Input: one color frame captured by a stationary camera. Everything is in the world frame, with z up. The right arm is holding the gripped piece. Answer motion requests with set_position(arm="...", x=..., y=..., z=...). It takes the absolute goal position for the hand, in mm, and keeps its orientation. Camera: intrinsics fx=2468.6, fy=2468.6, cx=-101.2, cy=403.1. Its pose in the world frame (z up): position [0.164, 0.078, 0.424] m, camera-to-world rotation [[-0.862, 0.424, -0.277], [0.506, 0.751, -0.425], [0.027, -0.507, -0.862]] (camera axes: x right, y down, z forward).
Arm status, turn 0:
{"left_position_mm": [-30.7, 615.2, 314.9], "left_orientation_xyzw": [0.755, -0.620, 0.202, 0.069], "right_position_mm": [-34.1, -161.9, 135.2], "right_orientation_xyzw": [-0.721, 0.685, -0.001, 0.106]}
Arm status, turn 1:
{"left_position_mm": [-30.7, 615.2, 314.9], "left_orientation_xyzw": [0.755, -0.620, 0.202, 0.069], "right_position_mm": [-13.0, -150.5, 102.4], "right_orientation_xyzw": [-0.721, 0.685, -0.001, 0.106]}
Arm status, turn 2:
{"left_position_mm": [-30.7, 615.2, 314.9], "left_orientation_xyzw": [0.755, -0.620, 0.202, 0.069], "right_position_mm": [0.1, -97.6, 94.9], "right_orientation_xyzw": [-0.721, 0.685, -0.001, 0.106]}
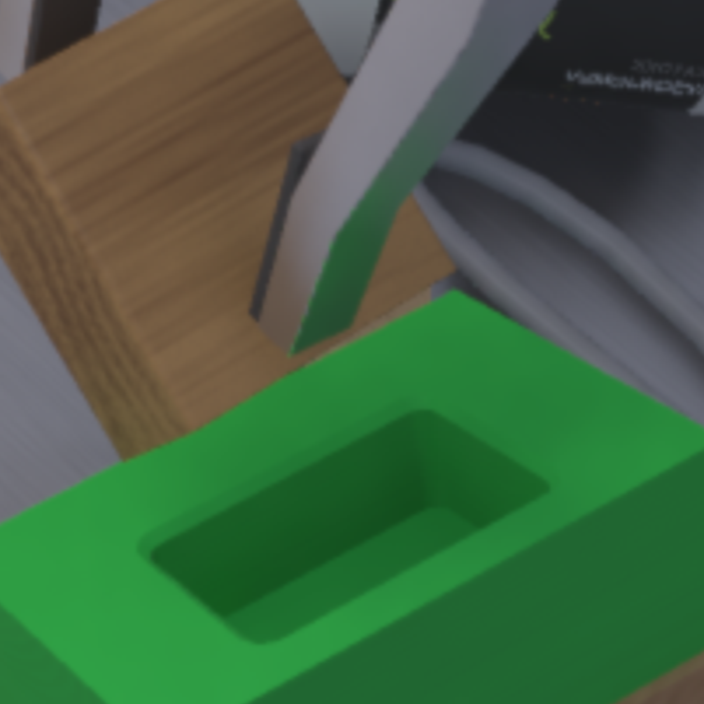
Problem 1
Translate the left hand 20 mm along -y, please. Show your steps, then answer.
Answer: Now at [-30.7, 615.2, 314.9]
Move by [0.0, -20.0, 0.0]
x: -30.7 + 0.0 = -30.7
y: 615.2 - 20.0 = 595.2
z: 314.9 + 0.0 = 314.9
So: set_position(arm="left", x=-30.7, y=595.2, z=314.9)
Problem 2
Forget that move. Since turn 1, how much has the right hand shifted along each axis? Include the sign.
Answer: [13.1, 52.9, -7.5]
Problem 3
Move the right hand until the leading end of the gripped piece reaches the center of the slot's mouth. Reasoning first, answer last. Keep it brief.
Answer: Now at [0.1, -97.6, 94.9]
Move by [-0.2, 21.0, -16.1]
x: 0.1 - 0.2 = -0.1
y: -97.6 + 21.0 = -76.6
z: 94.9 - 16.1 = 78.8
So: set_position(arm="right", x=-0.1, y=-76.6, z=78.8)
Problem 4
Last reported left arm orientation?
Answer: [0.755, -0.620, 0.202, 0.069]
